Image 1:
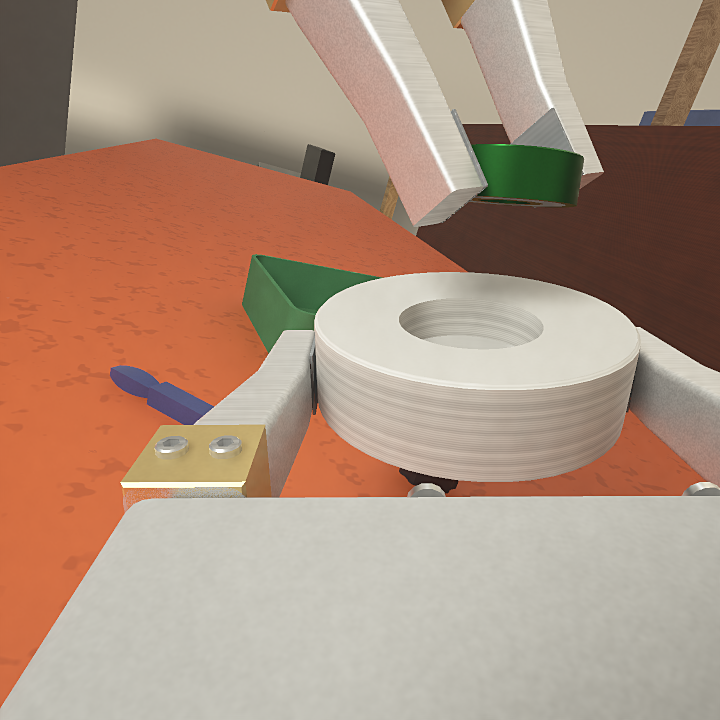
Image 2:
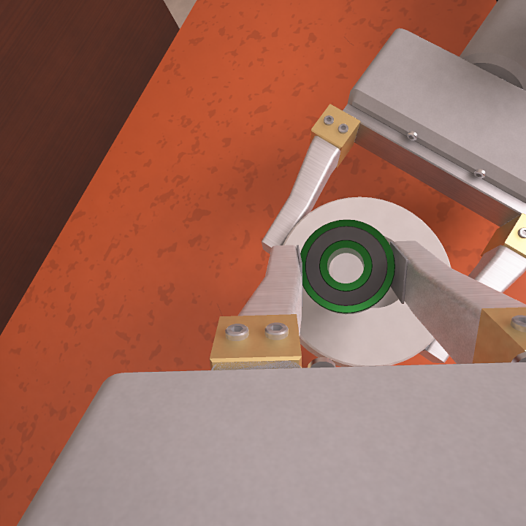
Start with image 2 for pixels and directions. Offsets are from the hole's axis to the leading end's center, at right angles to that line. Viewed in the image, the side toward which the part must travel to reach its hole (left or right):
Right

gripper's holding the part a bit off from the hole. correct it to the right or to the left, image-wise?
to the right

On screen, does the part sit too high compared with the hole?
No

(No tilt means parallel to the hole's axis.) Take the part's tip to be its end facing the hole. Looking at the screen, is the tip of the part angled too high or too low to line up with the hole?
Too high

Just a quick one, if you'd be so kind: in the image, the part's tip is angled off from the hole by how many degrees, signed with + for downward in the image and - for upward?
-6°

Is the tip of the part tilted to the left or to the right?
The tip is tilted to the right.
